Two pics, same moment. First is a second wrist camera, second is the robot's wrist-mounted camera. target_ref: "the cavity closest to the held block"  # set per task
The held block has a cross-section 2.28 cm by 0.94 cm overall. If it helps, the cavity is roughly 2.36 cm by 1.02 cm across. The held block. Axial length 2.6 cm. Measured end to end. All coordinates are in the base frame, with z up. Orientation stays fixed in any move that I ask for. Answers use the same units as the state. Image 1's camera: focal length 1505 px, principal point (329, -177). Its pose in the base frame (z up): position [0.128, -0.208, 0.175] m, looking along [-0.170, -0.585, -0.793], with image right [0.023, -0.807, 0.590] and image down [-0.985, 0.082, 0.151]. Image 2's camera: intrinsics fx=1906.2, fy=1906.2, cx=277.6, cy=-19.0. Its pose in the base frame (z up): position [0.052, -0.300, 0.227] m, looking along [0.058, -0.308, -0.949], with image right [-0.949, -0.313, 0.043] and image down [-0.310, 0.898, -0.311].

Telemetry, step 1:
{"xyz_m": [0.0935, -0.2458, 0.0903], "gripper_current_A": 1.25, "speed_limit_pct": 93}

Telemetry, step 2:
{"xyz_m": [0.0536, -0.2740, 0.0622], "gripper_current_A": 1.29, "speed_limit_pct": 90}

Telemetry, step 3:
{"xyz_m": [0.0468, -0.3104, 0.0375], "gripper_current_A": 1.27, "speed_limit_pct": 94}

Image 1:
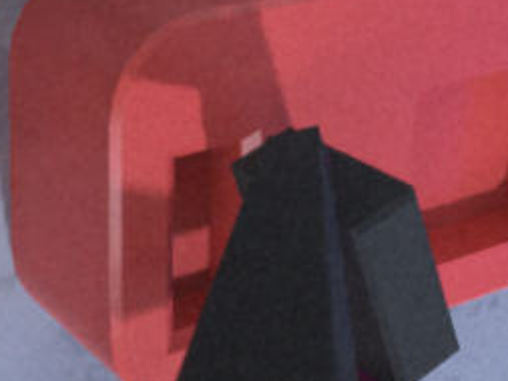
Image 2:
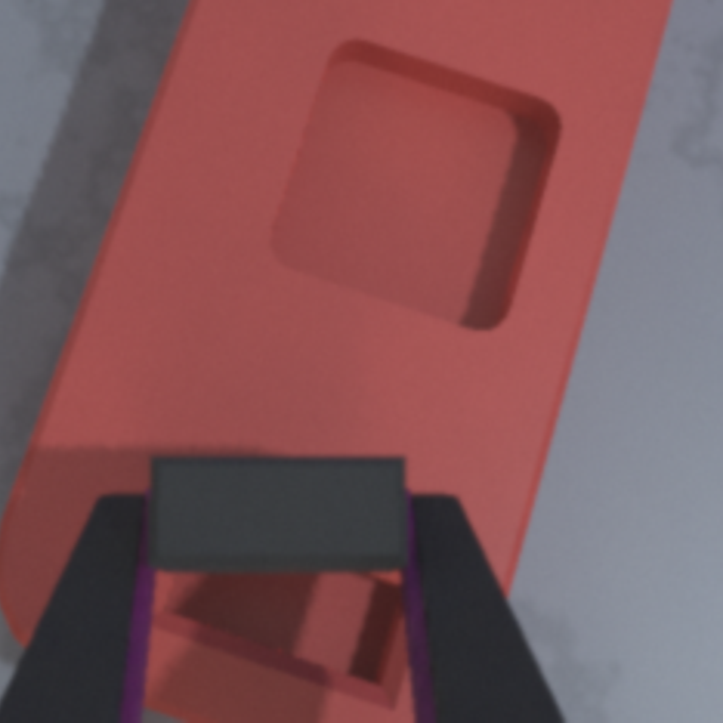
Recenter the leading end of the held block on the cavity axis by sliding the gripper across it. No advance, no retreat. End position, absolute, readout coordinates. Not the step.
[0.0434, -0.3040, 0.0375]

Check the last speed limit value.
94%
